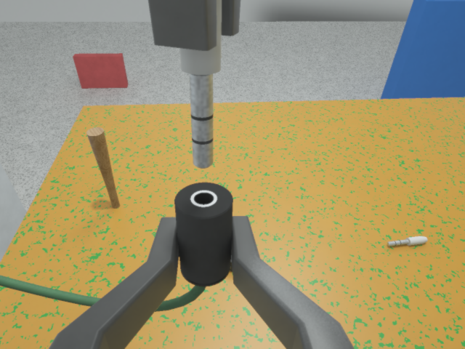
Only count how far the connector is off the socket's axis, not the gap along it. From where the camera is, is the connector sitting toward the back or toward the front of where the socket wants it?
back

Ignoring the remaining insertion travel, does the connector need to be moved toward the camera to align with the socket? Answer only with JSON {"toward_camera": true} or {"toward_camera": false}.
{"toward_camera": true}

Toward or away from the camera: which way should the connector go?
Toward the camera
